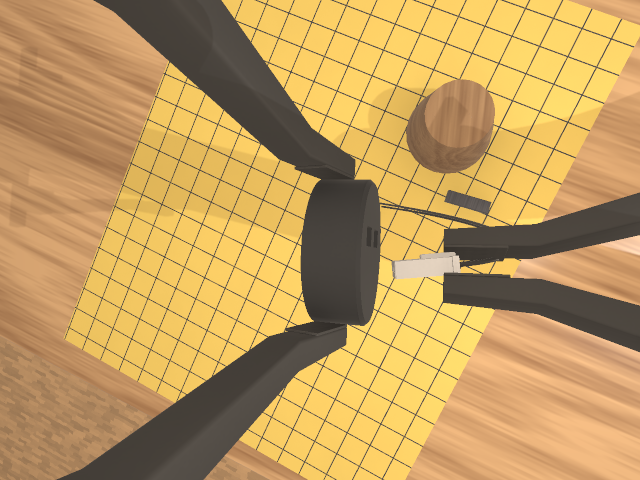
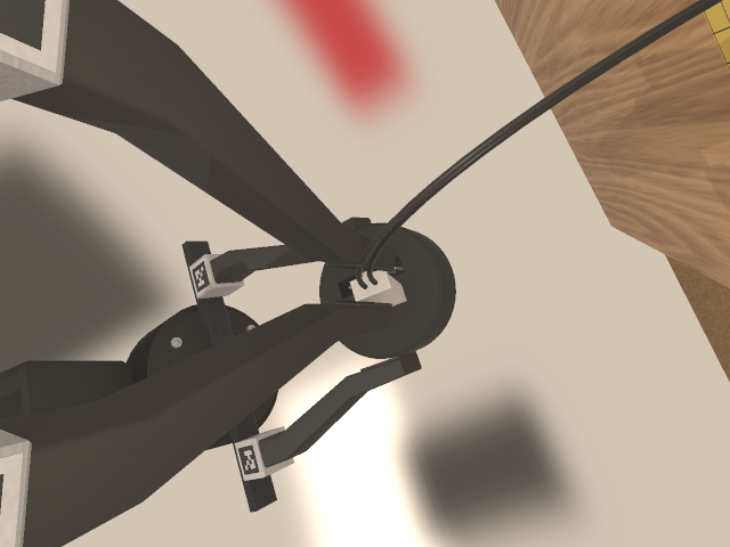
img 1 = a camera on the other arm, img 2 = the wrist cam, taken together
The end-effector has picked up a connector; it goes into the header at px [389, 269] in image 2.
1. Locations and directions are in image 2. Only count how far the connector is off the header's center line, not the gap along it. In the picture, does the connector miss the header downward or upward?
It misses downward in the picture.
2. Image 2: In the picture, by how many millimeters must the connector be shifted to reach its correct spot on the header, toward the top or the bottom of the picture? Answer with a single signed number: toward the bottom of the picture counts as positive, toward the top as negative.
-9 mm
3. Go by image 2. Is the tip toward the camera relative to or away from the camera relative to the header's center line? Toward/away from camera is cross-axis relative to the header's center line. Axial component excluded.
toward
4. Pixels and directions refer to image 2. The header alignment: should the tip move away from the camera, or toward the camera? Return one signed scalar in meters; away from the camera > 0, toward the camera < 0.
0.004
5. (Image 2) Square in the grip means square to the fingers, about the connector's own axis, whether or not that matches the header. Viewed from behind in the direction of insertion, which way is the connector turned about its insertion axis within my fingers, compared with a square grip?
Anticlockwise
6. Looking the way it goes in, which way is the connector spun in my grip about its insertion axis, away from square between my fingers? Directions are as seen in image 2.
Counterclockwise
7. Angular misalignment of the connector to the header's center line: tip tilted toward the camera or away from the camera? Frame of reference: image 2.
away
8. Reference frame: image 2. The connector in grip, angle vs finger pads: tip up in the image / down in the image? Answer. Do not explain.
down
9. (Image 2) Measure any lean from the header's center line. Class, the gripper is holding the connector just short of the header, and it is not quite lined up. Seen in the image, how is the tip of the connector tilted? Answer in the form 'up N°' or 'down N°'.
down 11°
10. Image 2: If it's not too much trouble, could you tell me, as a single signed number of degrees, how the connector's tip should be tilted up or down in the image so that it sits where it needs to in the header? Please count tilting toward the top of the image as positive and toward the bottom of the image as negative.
+11°
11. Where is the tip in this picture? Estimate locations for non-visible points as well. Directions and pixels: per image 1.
(393, 269)
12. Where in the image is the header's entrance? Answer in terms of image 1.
(375, 238)
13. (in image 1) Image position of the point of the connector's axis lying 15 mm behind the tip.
(440, 266)
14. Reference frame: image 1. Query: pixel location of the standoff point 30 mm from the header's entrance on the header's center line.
(473, 242)
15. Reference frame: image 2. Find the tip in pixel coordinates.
(390, 297)
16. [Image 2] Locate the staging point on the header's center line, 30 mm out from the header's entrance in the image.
(343, 264)
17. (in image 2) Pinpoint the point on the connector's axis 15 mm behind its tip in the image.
(375, 288)
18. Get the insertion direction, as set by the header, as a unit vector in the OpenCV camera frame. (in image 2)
[0.45, 0.04, 0.89]
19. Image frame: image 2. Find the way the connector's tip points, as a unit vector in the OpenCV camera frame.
[0.33, 0.23, 0.91]
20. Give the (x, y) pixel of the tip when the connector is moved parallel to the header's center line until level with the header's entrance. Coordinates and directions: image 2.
(398, 297)
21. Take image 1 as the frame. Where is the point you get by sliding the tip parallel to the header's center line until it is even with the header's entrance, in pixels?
(374, 268)
